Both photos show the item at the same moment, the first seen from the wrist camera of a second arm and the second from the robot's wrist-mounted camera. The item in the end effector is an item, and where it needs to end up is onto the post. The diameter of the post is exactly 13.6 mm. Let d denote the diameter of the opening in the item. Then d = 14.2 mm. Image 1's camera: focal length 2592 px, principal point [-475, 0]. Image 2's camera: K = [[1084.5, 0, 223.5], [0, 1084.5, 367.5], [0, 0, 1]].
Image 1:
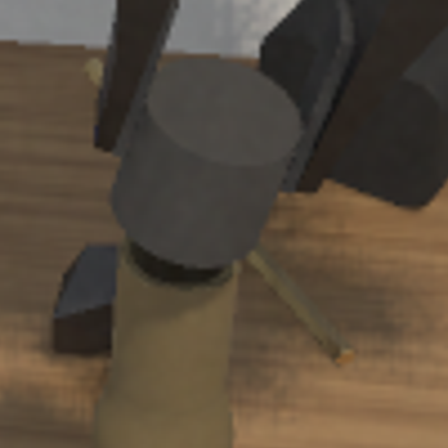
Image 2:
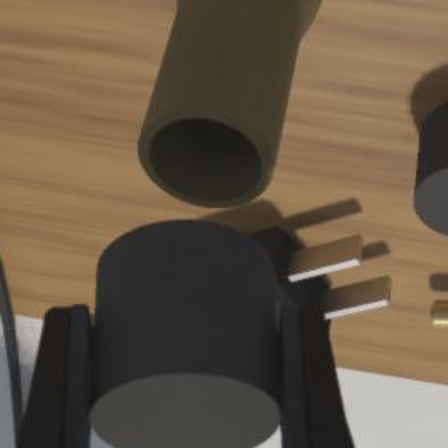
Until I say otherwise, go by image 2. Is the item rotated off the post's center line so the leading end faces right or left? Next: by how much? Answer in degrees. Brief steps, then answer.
Leading end at [185, 271]
10 mm back along its center line: [185, 361]
If it were straight, that would be at [164, 356]
The difference has a component of 21.6 px right
At about 10.99 px/mm, that's 21.6 / 10.99 = 2.0 mm
Its tail end leans asin(2.0 / 10) = 12° that way, so its leading end points left
Final answer: 12 degrees left
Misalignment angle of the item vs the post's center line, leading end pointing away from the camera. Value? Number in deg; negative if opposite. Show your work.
Leading end at [185, 271]
10 mm back along its center line: [185, 361]
If it were straight, that would be at [164, 356]
The difference has a component of 2.2 px farther from the camera
At about 6.07 px/mm, that's 2.2 / 6.07 = 0.4 mm
Its tail end leans asin(0.4 / 10) = 2° that way, so its leading end points closer to the camera
Final answer: -2
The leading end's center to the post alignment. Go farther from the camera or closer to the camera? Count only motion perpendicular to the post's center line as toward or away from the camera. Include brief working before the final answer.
Image 2: leading end at [185, 271], post at [205, 161]
Image 1: leading end at [184, 214], post at [179, 252]
Let g be the gap along the axis, d the offset away from image 2's camera, and s the offset to the right in image 2
s ≈ 0.6 mm
In image 2 it looks 10.6 mm out along the axis: 0.72 g + 0.69 d = 10.6
In image 1 it looks 4.3 mm out along the axis: 0.76 g - 0.65 d - 0.06 s = 4.3
Solving: g = 10.0 mm, d = 5.0 mm
Final answer: Closer
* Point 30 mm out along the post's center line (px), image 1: [198, 44]
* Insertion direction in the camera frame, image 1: [0.08, 0.81, 0.58]
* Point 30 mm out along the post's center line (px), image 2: [141, 421]
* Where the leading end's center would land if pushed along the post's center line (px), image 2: [203, 196]
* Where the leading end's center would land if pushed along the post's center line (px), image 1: [178, 280]
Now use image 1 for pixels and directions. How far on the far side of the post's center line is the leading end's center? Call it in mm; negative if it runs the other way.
-4.9
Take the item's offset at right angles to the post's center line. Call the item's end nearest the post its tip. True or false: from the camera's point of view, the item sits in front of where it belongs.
True
